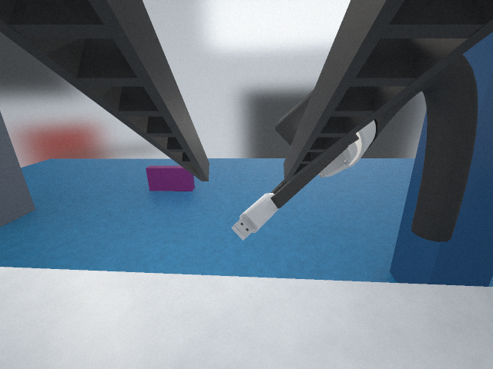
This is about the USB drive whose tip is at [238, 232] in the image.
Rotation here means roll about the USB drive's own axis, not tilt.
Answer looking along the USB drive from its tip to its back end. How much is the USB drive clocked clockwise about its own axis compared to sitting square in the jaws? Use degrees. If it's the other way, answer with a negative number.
-12
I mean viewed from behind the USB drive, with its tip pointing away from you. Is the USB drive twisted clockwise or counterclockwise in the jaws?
Clockwise
